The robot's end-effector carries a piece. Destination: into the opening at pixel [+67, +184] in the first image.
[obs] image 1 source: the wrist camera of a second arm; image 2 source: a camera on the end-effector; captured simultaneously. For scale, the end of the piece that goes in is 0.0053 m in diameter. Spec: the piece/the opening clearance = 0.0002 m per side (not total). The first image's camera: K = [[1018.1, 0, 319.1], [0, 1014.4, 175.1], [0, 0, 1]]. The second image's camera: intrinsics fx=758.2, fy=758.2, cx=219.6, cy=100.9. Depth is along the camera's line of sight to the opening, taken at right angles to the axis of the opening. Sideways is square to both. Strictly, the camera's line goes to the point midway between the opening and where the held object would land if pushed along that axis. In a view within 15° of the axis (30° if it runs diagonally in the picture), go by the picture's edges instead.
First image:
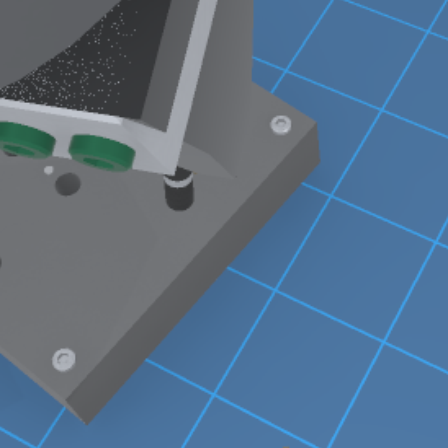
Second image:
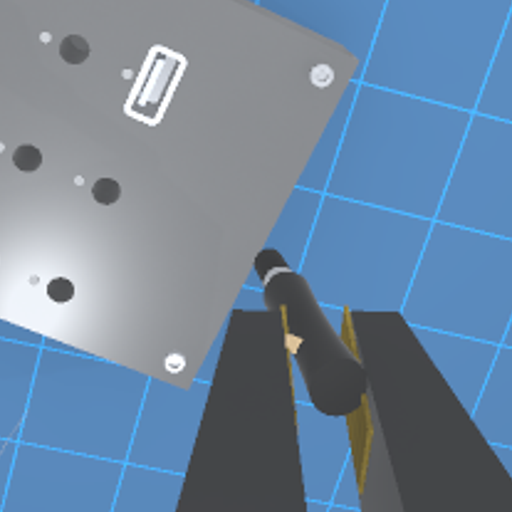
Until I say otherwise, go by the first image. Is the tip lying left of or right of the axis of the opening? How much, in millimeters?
right, 18.8 mm

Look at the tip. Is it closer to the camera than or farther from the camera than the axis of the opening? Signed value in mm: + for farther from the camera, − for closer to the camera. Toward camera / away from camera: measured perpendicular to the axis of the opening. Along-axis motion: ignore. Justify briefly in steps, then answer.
The first image: tip at (179, 201), opening at (67, 184)
The second image: tip at (267, 260), opening at (106, 191)
Let g be the gap along the axis, d the offset away from the first image's camera, and s the offset to the right in the first image
s ≈ 18.8 mm
In the first image it looks -12.4 mm out along the axis: 0.55 g + 0.83 d - 0.06 s = -12.4
In the second image it looks 4.7 mm out along the axis: 0.37 g - 0.53 d - 0.76 s = 4.7
Solving: g = 16.3 mm, d = -24.4 mm
So: -24.4
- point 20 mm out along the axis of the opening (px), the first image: (41, 134)
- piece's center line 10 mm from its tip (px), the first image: (178, 173)
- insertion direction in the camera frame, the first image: [0.04, 0.49, 0.87]
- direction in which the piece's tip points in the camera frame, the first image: [-0.08, 0.54, 0.84]
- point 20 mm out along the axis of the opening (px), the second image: (94, 234)
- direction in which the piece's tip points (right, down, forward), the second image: [-0.15, -0.17, 0.97]
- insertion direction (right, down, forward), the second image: [-0.04, -0.25, 0.97]
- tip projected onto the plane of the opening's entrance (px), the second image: (258, 223)
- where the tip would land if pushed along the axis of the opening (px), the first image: (192, 239)

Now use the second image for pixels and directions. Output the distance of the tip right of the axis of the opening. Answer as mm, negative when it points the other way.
29.9

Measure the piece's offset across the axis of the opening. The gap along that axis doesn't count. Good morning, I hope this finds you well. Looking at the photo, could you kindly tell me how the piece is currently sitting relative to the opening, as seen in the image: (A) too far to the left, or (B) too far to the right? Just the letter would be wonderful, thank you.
B

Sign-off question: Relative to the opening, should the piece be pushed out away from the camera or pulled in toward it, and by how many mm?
In toward the camera, 6.7 mm

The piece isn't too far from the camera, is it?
Yes, it is.
